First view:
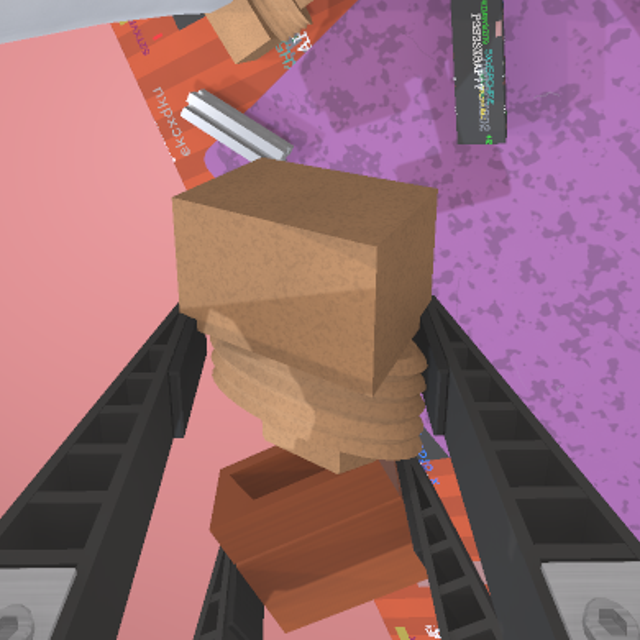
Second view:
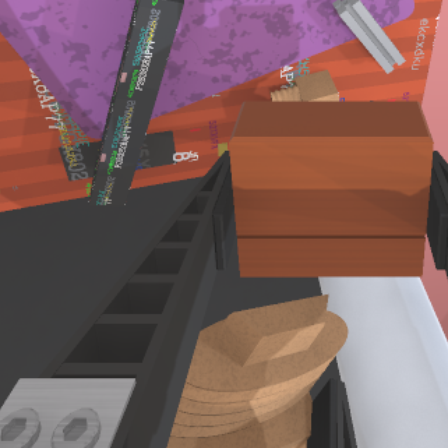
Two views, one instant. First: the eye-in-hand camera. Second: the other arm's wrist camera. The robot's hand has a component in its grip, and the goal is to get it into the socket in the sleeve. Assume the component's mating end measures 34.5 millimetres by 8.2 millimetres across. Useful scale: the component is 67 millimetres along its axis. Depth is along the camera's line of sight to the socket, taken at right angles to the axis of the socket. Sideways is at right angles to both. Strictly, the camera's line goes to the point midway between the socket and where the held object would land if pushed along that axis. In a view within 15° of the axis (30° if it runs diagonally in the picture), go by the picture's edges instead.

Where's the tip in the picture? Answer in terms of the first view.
(308, 445)
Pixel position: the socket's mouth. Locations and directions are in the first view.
(293, 464)
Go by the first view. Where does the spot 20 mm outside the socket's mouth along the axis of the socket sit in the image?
(258, 411)
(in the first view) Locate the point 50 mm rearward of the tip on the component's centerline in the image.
(307, 265)
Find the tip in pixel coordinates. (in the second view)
(289, 315)
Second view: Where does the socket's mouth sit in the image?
(331, 249)
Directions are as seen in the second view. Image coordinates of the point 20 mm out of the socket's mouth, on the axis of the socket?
(331, 299)
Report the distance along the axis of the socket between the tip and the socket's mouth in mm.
13 mm
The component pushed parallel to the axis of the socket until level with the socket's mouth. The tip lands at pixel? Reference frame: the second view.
(288, 280)
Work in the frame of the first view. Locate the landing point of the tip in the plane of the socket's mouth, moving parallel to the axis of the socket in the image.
(332, 482)
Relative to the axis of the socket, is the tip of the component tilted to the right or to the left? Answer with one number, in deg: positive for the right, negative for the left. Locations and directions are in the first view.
-25
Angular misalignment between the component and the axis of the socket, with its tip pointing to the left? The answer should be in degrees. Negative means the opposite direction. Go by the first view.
25
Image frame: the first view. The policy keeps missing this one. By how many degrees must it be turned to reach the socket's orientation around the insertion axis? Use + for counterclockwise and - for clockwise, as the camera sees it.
30°
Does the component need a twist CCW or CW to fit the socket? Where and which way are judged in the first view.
It needs a 30° twist CCW.
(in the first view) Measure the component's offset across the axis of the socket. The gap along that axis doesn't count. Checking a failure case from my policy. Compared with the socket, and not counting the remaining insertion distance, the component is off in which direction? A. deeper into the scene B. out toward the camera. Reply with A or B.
B
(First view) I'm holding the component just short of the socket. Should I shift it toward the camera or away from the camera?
I should shift it away from the camera.
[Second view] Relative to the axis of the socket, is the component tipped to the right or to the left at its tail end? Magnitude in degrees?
Left, 27°
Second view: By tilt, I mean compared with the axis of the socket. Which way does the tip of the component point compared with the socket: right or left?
Right
